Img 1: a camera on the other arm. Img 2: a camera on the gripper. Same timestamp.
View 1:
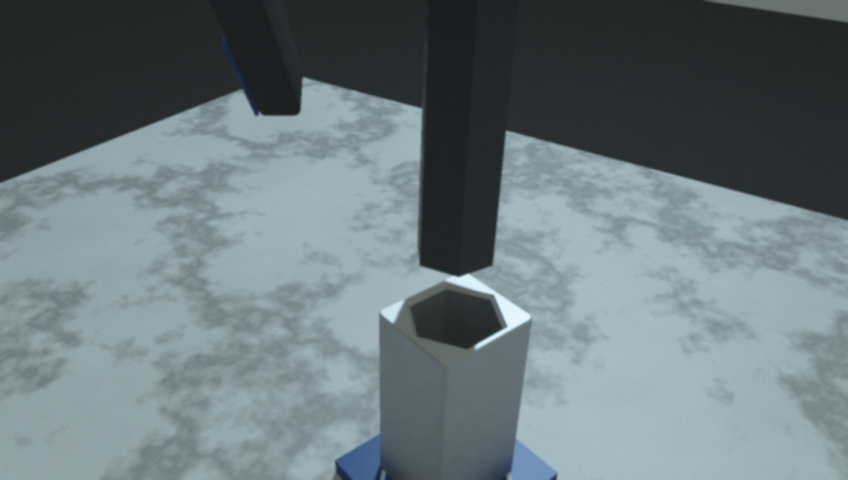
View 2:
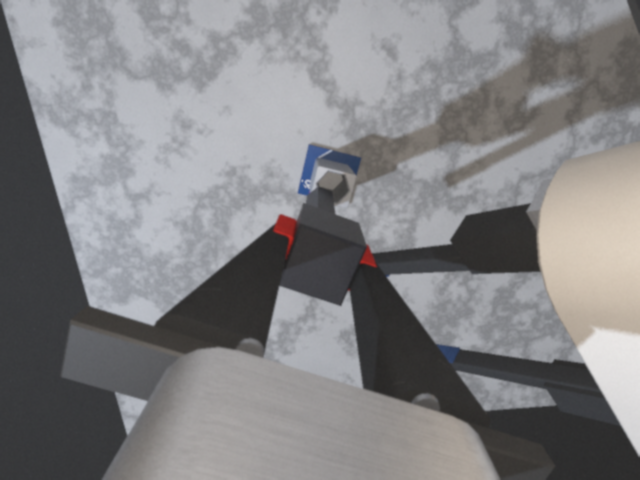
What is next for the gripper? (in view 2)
Turn the grasped hexagonal piece 7° counterclockwise, as seen from its back end. Move the grasped hexagonal piece 8 mm right and 6 mm up in the image. Then guide it straight in.

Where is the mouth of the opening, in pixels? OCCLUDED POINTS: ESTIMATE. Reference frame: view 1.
[455, 314]

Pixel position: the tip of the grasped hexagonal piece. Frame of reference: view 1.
[454, 254]

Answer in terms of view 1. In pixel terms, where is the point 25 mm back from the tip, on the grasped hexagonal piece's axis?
[461, 150]

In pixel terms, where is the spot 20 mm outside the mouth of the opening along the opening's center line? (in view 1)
[460, 235]

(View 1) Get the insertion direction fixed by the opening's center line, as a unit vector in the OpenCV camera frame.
[-0.03, 0.85, 0.53]

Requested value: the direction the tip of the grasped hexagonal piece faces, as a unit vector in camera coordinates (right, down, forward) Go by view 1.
[-0.03, 0.87, 0.50]

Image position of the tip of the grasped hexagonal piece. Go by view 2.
[320, 200]

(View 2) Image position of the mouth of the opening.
[333, 187]

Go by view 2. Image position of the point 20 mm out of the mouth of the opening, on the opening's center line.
[335, 193]

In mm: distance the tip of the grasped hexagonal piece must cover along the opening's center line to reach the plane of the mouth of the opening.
8 mm

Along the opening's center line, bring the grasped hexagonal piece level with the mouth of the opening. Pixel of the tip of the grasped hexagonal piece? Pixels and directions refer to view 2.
[320, 197]

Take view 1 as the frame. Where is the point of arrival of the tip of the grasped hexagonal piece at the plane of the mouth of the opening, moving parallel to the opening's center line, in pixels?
[452, 285]

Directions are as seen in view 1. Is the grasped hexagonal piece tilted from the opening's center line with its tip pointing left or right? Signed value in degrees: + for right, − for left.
0

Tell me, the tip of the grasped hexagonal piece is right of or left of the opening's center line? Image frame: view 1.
left

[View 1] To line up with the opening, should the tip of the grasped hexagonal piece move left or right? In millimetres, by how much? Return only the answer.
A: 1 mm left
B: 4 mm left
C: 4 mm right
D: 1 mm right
D

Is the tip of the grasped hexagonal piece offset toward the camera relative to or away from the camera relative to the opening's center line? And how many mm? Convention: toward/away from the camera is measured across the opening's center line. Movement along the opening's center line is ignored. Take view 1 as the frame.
10 mm away
